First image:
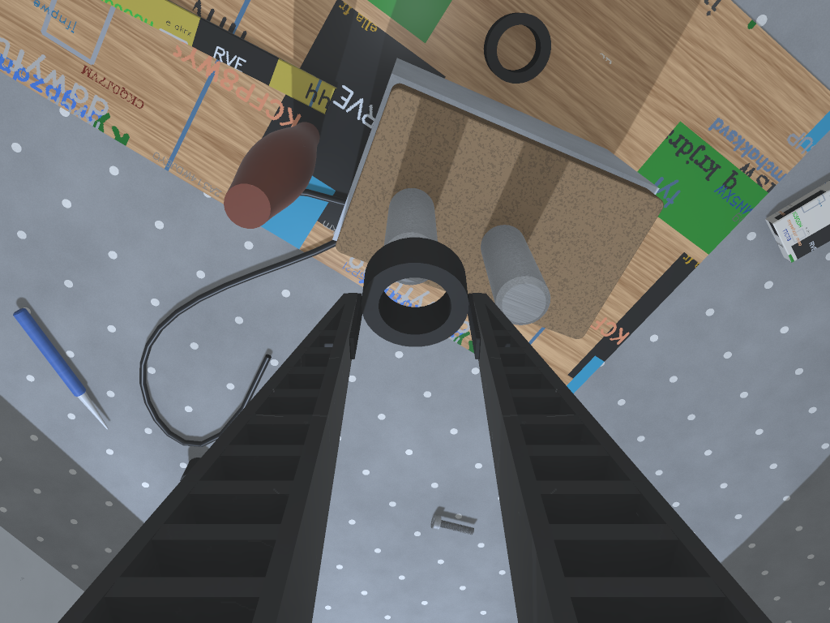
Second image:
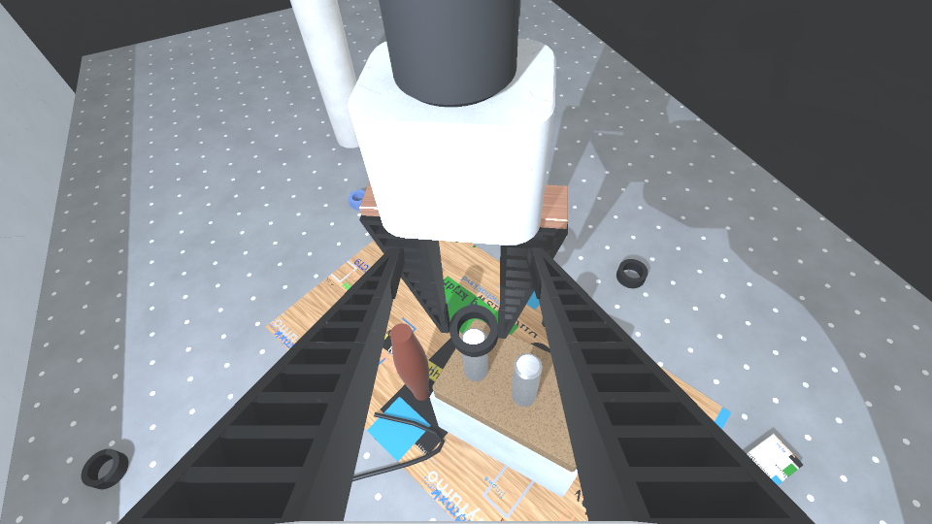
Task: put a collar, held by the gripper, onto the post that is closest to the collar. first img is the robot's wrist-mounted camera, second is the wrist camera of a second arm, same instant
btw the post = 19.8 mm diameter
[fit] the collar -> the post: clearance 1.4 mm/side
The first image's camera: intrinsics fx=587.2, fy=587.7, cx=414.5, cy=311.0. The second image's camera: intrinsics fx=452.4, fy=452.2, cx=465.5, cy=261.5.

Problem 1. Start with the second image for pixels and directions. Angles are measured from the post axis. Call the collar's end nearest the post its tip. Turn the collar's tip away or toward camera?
toward
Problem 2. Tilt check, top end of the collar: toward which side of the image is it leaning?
Left
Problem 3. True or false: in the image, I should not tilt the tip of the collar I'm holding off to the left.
False
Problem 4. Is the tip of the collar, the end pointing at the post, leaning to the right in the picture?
Yes
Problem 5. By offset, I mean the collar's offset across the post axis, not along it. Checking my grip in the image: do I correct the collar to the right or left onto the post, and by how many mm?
Left, 1 mm
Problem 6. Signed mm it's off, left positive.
-1 mm
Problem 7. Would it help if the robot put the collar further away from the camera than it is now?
Yes
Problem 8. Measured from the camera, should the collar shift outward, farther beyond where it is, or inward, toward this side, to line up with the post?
Outward
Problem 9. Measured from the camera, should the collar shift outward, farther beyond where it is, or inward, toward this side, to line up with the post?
Outward
